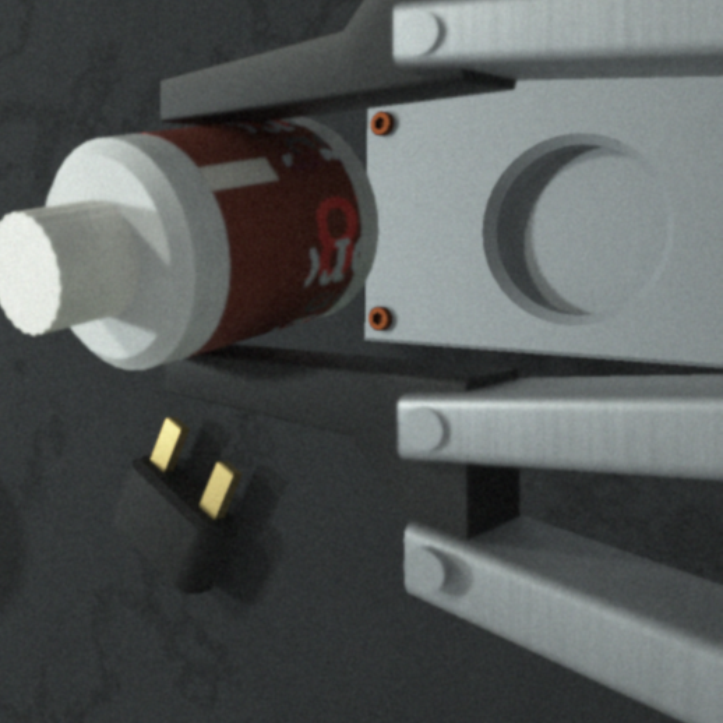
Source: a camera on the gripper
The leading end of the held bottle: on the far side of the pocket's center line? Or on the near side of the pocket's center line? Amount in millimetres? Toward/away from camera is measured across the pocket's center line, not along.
Near side, 3.3 mm
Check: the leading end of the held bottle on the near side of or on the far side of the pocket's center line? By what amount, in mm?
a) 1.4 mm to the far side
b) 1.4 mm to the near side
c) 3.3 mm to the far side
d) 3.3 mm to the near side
d
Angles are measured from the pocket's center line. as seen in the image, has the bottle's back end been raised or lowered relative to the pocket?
it's been lowered.
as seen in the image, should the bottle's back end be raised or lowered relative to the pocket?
it should be raised.
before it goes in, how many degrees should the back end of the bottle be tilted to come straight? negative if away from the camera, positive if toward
-2.1°
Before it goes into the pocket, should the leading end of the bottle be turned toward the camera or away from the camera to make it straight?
toward
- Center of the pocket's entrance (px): [570, 229]
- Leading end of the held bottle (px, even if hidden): [301, 216]
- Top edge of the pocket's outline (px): [579, 143]
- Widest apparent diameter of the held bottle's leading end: 175 px
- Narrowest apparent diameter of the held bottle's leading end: 136 px
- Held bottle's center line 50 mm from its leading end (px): [25, 273]
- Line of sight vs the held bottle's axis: 41.5 deg
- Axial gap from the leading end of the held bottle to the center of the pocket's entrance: 80.1 mm
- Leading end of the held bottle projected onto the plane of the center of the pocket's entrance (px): [586, 236]
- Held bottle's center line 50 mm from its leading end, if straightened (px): [16, 197]
